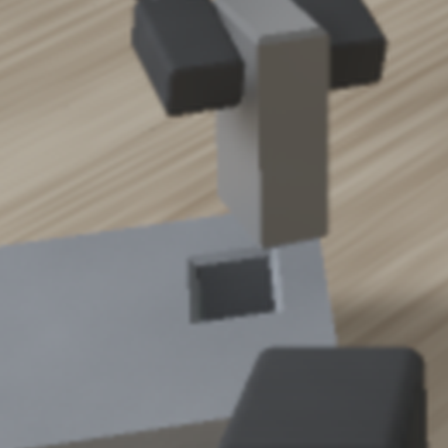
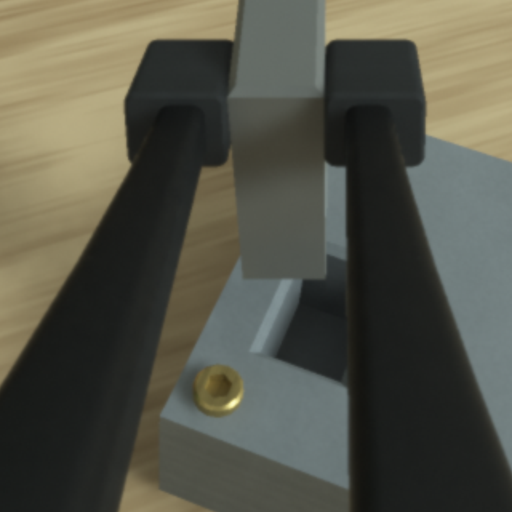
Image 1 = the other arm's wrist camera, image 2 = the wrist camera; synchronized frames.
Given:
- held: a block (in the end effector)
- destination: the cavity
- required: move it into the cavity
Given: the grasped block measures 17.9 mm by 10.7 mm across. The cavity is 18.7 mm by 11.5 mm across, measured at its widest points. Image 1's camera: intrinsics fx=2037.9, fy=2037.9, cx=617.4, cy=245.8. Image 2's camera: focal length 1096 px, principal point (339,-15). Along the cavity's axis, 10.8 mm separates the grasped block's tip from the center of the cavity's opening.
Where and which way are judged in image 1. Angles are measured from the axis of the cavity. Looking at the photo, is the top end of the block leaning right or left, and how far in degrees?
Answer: Right, 7°

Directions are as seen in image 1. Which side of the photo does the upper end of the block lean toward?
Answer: The right.

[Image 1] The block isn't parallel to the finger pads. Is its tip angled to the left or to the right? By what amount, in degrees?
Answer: 0°

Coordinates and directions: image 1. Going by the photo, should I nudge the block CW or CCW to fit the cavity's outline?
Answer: Nudge it 18° CW.

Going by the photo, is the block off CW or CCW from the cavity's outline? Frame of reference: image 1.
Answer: It's off 18° CCW.

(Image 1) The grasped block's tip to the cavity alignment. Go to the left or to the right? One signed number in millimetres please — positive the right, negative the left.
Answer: -7.2

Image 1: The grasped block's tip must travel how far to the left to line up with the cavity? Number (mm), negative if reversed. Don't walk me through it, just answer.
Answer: 7.2

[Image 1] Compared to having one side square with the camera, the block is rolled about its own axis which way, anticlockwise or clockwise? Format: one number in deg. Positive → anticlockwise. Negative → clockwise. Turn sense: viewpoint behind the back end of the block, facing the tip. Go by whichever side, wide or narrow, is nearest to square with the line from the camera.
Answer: 21

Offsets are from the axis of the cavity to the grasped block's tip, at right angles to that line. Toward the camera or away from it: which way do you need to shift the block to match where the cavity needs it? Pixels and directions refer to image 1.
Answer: Away
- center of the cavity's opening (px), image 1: (234,282)
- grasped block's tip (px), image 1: (273,220)
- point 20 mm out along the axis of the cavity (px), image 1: (214,166)
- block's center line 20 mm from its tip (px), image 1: (270,99)
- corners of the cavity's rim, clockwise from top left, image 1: (195,259), (268,248), (275,307), (198,319)
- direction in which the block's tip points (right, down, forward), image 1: [-0.06, 0.88, 0.47]
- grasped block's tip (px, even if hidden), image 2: (287,229)
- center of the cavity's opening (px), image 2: (324,306)
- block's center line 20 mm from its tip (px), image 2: (282,123)
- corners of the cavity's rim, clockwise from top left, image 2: (308,241), (382,267), (341,377), (260,347)
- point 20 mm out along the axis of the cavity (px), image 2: (340,215)
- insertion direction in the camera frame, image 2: [-0.11, 0.76, 0.64]
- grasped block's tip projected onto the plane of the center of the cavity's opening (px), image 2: (281,276)
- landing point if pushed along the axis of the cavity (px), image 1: (282,282)
